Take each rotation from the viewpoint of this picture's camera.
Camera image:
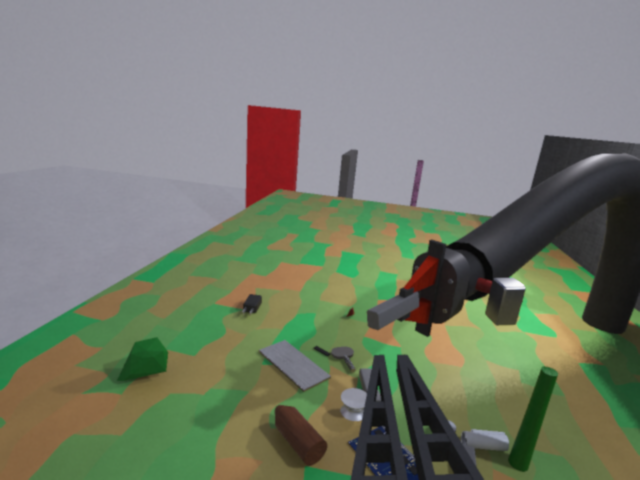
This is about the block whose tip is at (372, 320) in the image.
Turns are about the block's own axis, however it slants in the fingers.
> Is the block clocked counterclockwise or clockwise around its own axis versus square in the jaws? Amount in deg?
Counterclockwise, 11 deg
